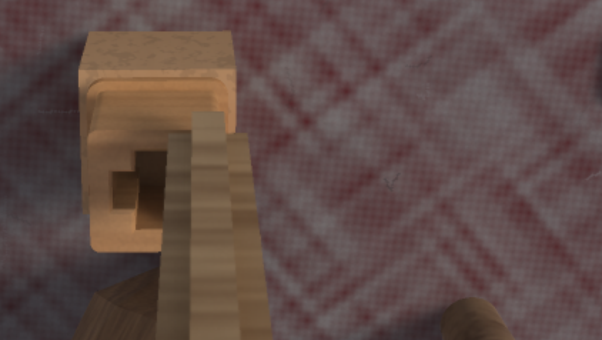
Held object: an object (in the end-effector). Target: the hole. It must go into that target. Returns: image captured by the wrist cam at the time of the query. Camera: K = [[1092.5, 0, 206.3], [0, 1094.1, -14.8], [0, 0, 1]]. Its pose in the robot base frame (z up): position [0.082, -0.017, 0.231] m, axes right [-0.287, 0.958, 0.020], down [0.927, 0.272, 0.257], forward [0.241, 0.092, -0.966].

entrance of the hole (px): (155, 191)
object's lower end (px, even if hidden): (207, 146)
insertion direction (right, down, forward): [-0.02, -0.26, 0.97]
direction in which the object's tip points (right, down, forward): [-0.01, -0.24, 0.97]
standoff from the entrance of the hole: 4 mm
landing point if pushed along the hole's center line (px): (207, 136)

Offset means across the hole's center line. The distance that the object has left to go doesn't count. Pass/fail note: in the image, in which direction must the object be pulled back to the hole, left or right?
Left

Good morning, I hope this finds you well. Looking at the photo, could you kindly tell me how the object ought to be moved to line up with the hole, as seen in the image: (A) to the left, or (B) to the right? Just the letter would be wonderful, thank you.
A

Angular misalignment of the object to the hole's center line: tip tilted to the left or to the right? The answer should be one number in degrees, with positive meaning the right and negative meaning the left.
1

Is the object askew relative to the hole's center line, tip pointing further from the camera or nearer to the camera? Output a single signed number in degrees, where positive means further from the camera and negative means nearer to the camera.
1

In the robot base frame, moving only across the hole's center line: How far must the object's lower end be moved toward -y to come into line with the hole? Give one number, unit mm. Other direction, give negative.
6

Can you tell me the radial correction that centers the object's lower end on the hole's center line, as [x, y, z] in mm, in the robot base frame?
[12.9, -6.0, 0.0]

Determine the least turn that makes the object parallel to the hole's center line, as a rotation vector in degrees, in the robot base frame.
[-1, 1, 0]

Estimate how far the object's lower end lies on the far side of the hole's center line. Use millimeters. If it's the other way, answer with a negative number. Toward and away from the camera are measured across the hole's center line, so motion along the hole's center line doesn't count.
-11
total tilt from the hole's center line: 1°
